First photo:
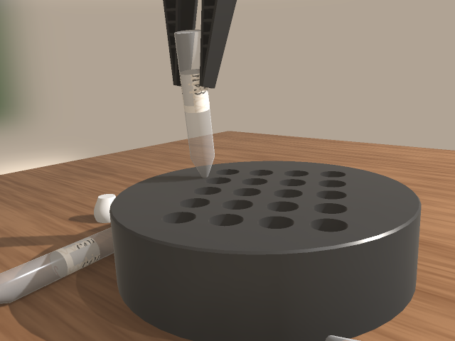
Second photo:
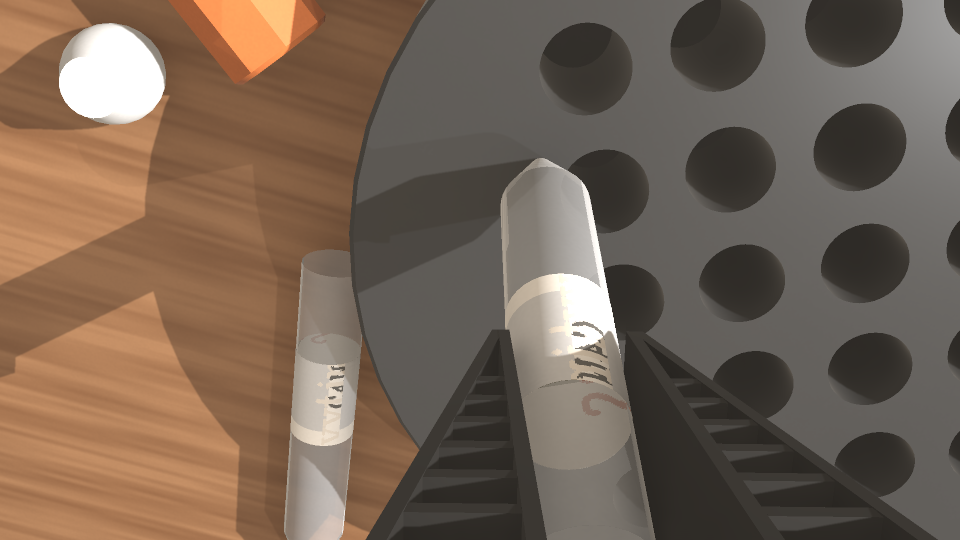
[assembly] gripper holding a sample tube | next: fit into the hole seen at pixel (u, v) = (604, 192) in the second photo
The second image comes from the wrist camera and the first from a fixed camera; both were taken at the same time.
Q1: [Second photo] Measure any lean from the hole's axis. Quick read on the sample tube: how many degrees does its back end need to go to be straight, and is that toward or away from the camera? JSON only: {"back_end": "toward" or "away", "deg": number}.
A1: {"back_end": "toward", "deg": 11}

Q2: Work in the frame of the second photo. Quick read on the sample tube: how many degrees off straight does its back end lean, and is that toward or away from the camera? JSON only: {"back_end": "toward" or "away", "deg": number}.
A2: {"back_end": "away", "deg": 11}

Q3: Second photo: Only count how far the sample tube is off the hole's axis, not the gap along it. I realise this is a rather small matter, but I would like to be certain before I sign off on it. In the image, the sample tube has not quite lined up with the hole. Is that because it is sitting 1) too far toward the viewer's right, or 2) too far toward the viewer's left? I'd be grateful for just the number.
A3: 2

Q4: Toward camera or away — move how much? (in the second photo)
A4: 8.2 mm away from the camera.

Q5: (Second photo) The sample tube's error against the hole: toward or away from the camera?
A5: Toward

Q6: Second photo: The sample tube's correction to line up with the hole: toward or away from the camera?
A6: Away
